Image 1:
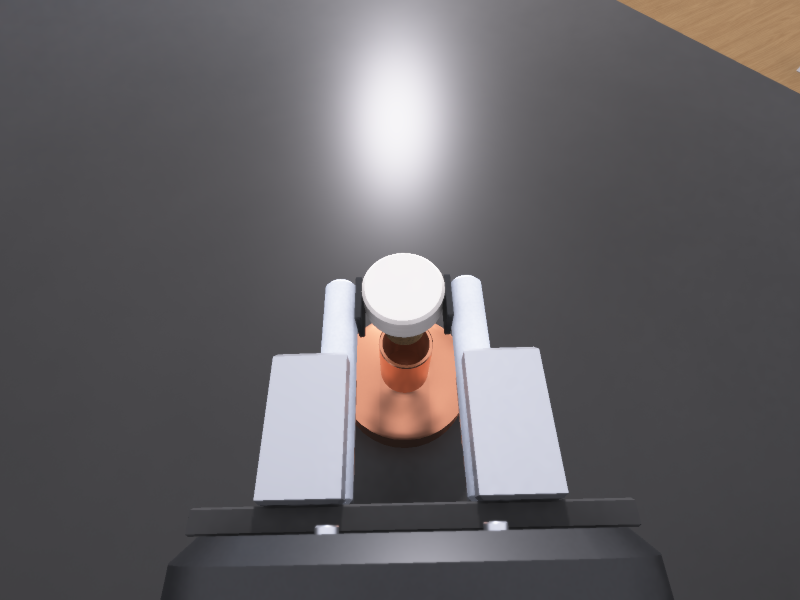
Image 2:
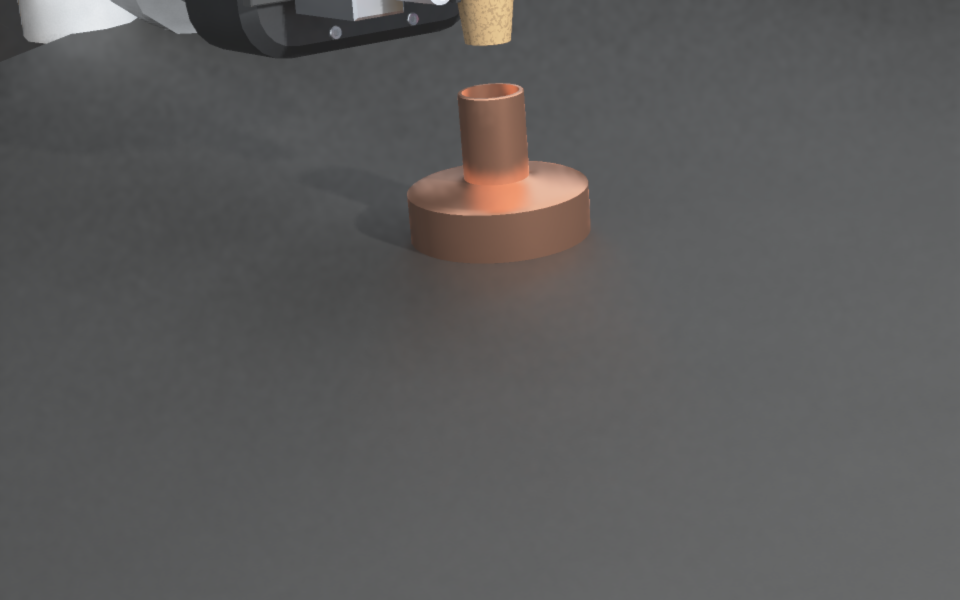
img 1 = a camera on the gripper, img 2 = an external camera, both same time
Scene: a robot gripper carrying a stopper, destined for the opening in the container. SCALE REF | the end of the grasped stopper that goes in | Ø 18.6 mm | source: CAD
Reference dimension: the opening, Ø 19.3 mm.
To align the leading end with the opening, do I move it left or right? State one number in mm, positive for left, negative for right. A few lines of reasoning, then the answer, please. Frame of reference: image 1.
Leading end at (404,326), opening at (406,342)
Gap along the axis ≈ 16.4 mm
Pushed straight in, it lands at (403,344)
Its miss has a component of 2.4 px left
Scale that way ≈ 2.46 px/mm
Offset = 2.4 / 2.46 = 1.0 mm
Final answer: -1.0

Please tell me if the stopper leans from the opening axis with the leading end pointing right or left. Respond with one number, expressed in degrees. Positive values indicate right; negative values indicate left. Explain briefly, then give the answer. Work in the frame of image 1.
Leading end at (404,326)
20 mm back along its center line: (403,300)
If it were straight, that would be at (405,298)
The difference has a component of 2.1 px left
At about 3.03 px/mm, that's 2.1 / 3.03 = 0.7 mm
Its upper end leans asin(0.7 / 20) = 2° that way, so its leading end points right
Final answer: 2

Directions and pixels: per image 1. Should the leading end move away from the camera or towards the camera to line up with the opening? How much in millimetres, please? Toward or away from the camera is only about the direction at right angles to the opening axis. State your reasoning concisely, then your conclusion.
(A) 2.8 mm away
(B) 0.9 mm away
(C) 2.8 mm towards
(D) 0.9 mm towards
Image 1: leading end at (404,326), opening at (406,342)
Image 2: leading end at (487,41), opening at (490,90)
Let g be the gap along the axis, d the offset away from image 1's camera, and s the offset to the right in image 1
s ≈ -1.0 mm
In image 1 it looks 6.1 mm out along the axis: 0.42 g + 0.91 d + 0.01 s = 6.1
In image 2 it looks 16.2 mm out along the axis: 0.97 g - 0.19 d - 0.13 s = 16.2
Solving: g = 16.4 mm, d = -0.9 mm
Final answer: B

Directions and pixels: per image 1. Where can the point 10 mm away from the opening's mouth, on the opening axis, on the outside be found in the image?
(406,332)

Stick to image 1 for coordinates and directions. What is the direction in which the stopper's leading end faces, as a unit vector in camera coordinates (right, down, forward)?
[0.03, 0.50, 0.87]

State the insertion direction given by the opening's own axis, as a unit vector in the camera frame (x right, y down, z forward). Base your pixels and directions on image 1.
[0.00, 0.53, 0.85]

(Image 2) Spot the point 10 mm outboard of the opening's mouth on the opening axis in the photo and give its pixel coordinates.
(488,61)

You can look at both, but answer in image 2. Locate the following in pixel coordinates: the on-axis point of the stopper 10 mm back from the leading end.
(485,11)

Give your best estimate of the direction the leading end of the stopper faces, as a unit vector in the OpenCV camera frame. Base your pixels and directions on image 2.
[0.06, 0.95, 0.31]

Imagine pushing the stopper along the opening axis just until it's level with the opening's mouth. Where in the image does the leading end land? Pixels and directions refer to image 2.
(491,90)
